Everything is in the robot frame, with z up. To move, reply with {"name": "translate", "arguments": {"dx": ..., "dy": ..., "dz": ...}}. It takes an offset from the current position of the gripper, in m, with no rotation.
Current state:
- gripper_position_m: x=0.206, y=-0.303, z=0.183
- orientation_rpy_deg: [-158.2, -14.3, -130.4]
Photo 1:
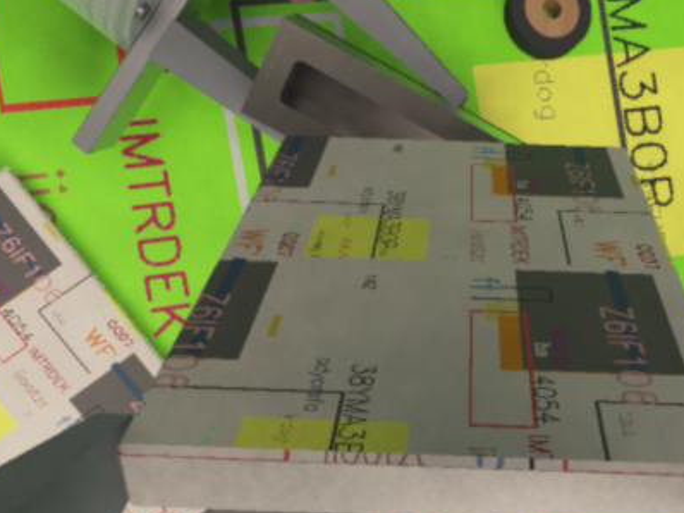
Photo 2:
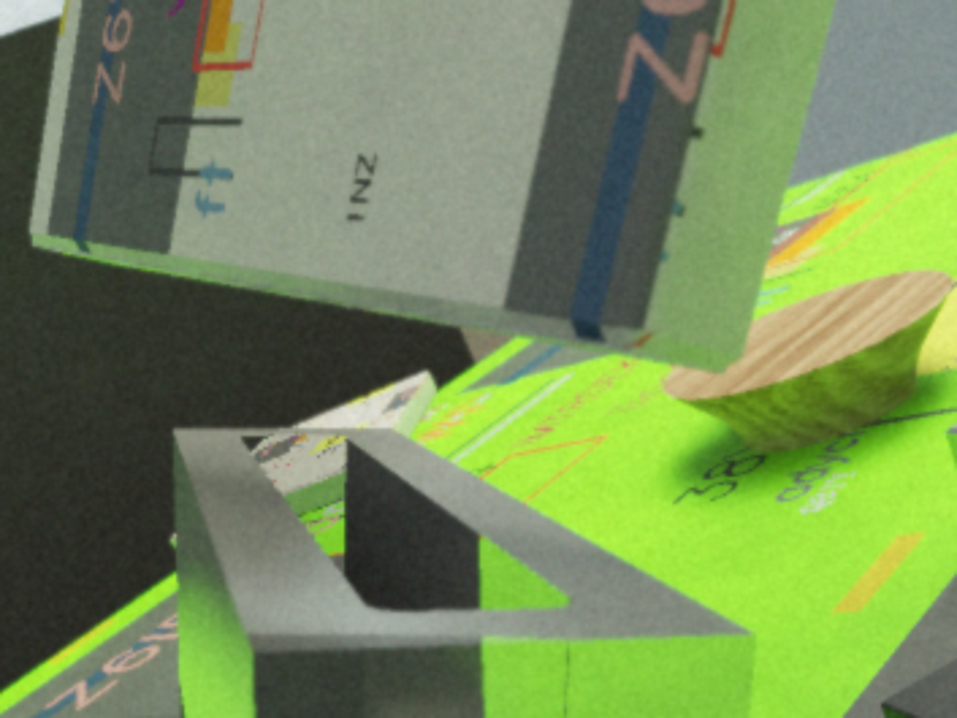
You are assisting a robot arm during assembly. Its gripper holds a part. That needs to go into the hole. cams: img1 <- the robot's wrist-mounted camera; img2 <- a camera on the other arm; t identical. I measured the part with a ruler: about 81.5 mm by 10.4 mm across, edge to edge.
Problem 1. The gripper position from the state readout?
x=0.206, y=-0.303, z=0.183
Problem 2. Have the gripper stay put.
{"name": "translate", "arguments": {"dx": 0.000, "dy": 0.000, "dz": 0.000}}
